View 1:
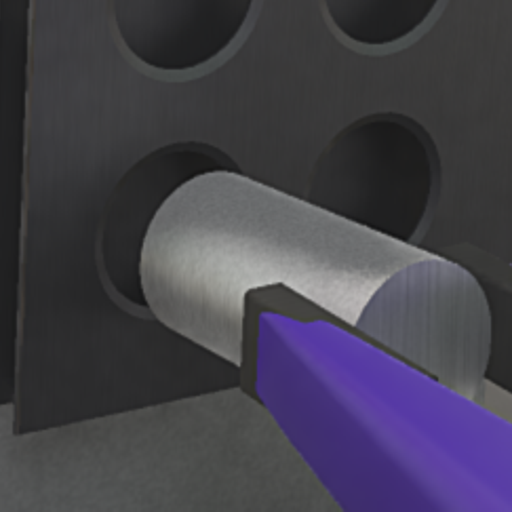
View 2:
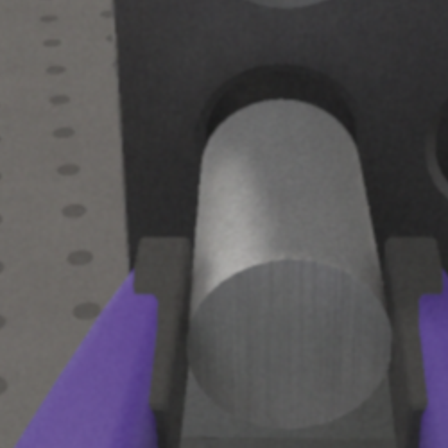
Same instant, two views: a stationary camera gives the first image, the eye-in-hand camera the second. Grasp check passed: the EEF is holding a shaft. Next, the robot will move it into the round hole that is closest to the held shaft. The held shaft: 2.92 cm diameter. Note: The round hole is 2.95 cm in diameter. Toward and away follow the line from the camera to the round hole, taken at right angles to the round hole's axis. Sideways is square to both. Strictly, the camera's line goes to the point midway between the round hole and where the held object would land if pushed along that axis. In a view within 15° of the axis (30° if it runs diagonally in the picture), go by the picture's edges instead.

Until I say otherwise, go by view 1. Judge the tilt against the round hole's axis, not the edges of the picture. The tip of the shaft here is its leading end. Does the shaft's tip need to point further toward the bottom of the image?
No

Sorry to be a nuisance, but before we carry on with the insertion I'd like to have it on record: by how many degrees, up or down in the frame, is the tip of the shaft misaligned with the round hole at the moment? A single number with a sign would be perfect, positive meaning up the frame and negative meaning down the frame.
-4.0°

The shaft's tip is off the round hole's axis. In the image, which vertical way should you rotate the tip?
Up
